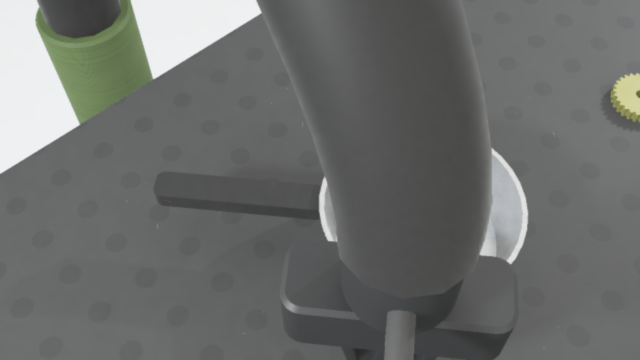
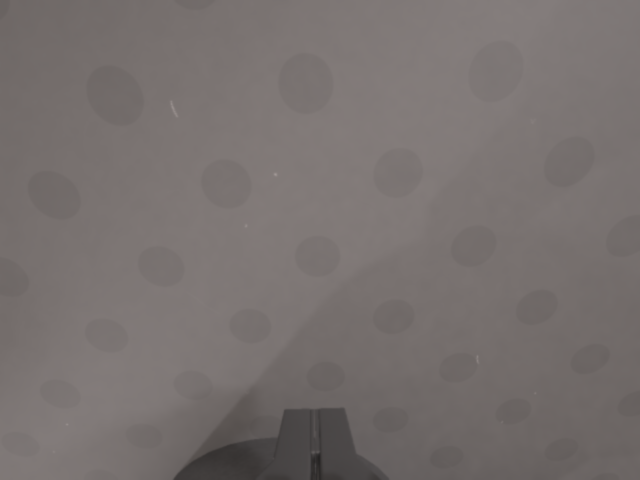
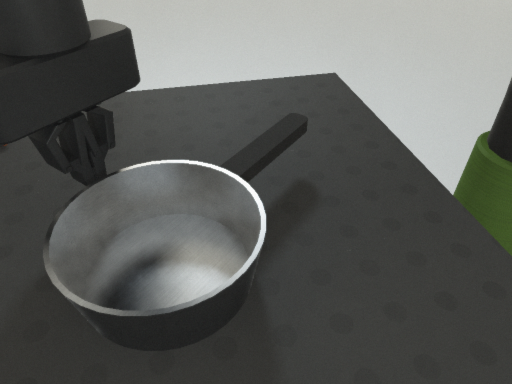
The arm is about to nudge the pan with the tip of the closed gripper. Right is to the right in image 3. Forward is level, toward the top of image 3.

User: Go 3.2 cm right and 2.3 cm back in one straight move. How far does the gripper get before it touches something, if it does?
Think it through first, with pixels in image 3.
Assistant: Path of the gripper's tip: [90, 177] to [118, 193]
Height above the table: 3.3 cm to 3.3 cm
After 2.5 cm, a finger hits the pan at [93, 183].
Answer: About 2.5 cm
